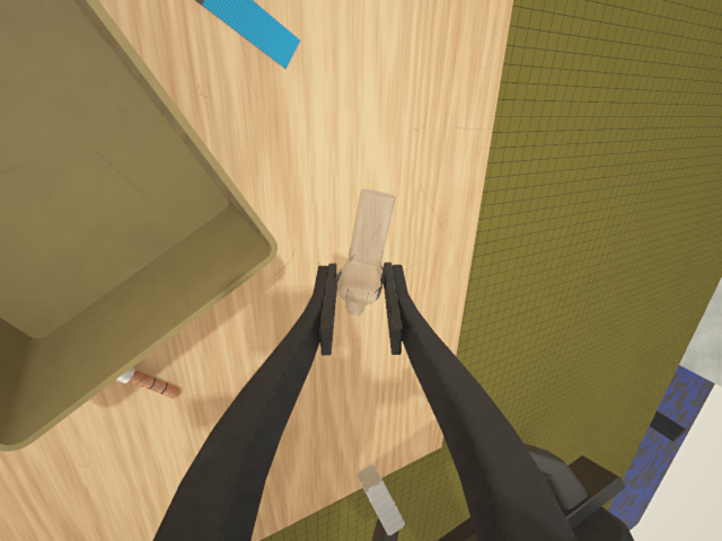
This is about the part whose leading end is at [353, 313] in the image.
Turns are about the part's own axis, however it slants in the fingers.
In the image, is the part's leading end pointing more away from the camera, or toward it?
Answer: Away
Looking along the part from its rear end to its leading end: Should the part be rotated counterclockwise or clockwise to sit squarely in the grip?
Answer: Counterclockwise
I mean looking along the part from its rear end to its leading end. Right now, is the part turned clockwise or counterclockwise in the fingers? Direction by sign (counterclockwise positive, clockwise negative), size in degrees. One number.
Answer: -9
